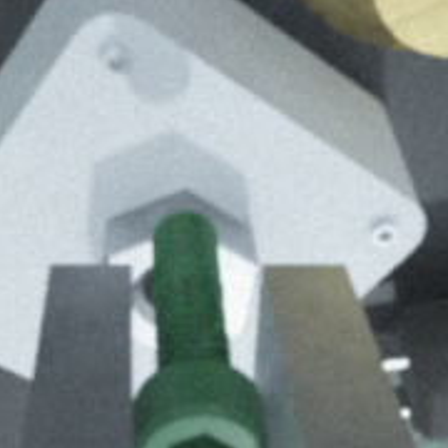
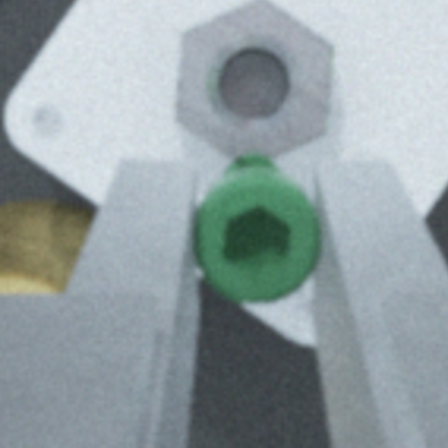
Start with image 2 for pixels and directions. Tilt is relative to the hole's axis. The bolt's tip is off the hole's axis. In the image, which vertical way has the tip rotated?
Up
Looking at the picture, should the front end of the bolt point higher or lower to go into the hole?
lower
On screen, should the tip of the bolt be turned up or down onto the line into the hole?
down
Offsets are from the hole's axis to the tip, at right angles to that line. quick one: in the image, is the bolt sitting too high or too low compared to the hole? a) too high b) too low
b
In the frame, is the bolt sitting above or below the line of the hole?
Below
